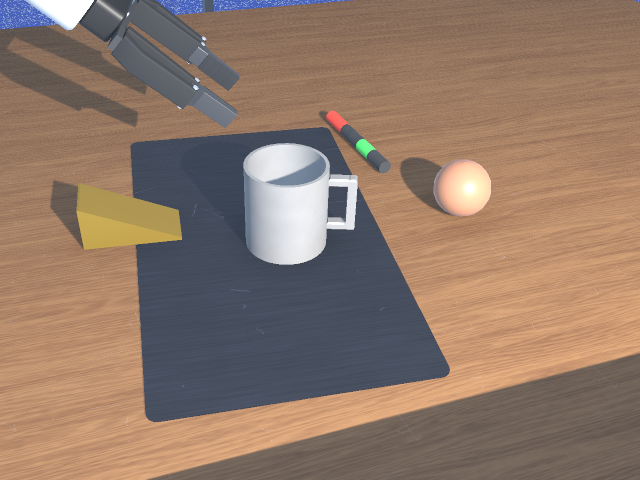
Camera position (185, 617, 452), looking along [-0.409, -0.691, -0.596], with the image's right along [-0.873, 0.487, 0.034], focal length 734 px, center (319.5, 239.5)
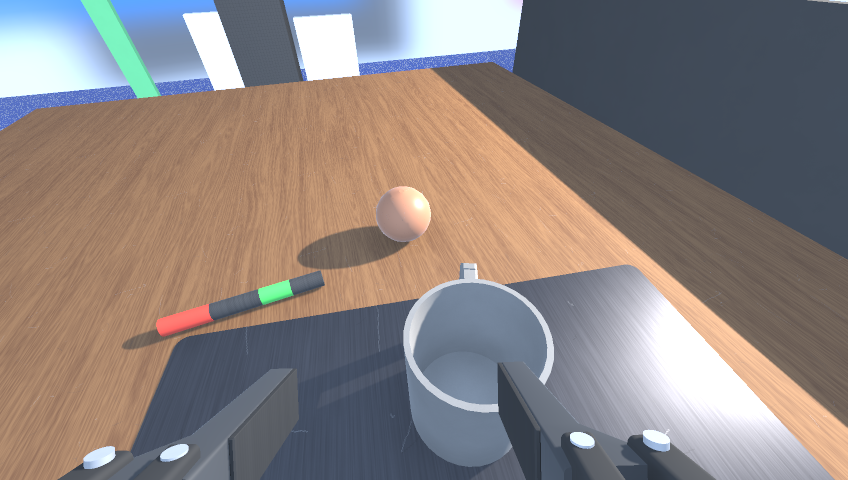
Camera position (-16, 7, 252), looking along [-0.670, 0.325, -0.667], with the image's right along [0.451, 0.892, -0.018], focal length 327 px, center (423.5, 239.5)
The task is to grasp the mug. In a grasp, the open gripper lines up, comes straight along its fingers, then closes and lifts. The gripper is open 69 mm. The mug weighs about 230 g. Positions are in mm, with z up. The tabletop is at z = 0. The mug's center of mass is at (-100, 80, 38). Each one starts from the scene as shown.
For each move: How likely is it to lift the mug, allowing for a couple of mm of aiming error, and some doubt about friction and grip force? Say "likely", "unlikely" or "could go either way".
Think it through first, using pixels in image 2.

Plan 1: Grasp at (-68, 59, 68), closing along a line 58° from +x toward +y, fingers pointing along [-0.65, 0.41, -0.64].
Open fingertips: (408, 403) and (539, 415)
Their height above the table: 68 mm
Way in: clear.
The fingers overlap it by 19 mm from their tips.
They meet a corner or a slope.
That's too steep for friction to hold.
Answer: unlikely

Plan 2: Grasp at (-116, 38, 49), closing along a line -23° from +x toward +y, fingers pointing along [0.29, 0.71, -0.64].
Open fingertips: (401, 321) and (404, 423)
Their height above the table: 49 mm
Way in: clear.
The fingers overlap it by 4 mm from their tips.
They only catch its edge, so the first finger pushes it aside.
Answer: unlikely
